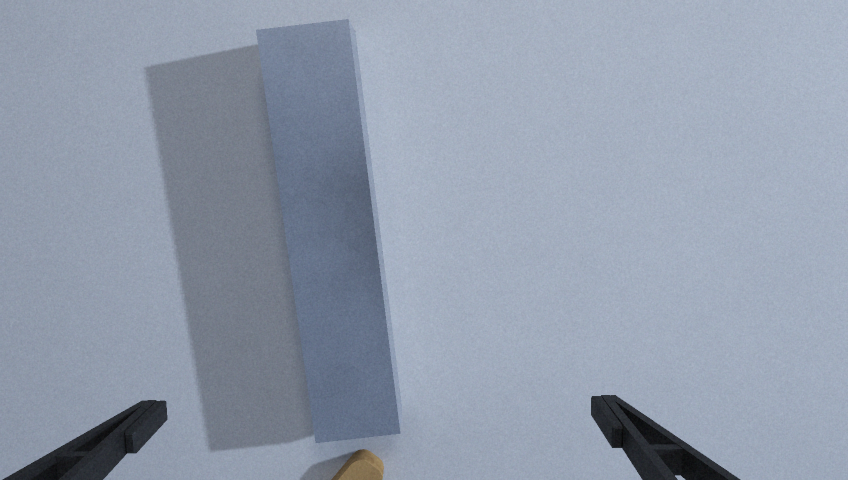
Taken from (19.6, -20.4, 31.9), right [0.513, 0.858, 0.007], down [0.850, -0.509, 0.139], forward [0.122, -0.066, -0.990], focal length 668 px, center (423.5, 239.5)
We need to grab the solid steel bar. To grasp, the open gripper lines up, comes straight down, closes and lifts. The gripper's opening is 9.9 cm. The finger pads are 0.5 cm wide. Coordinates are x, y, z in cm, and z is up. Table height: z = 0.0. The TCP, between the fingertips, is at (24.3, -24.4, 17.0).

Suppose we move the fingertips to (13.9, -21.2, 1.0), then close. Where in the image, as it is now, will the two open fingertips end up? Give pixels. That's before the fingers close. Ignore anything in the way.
(228, 45) and (449, 43)

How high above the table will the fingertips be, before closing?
1.0 cm

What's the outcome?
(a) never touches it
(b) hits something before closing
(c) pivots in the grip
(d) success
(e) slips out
c
